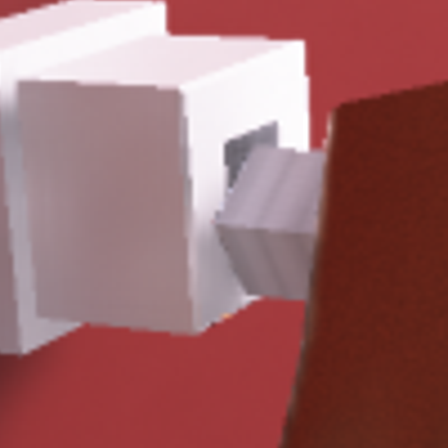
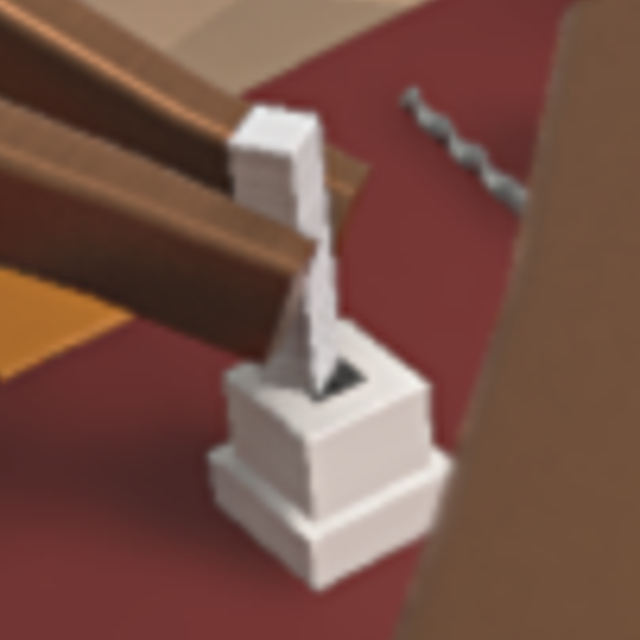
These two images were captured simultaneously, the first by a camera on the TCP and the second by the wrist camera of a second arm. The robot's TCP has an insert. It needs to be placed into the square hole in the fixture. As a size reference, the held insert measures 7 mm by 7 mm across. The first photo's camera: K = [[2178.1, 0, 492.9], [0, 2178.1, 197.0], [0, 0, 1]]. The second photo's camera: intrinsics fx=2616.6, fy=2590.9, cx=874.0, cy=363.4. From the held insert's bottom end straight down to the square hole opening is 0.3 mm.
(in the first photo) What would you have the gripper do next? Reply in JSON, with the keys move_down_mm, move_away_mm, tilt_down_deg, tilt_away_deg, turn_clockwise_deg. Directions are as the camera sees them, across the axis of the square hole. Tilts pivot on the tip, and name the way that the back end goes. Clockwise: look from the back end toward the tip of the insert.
{"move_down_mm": -2.5, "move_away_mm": 1.5, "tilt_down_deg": -1, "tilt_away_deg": -2, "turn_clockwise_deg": 33}
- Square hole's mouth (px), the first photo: (254, 183)
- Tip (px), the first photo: (245, 219)
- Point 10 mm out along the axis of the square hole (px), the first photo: (388, 193)
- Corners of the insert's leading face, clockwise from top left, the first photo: (249, 144), (279, 215), (240, 293), (208, 223)
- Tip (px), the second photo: (300, 372)
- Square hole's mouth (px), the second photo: (325, 376)
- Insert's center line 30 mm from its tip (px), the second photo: (277, 162)
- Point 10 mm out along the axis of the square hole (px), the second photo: (318, 307)
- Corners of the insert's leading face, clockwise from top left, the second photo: (283, 348), (340, 359), (317, 397), (258, 386)
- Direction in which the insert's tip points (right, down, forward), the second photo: [-0.06, 0.76, 0.65]
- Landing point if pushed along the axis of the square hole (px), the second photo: (300, 374)
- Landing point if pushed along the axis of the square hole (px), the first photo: (240, 219)
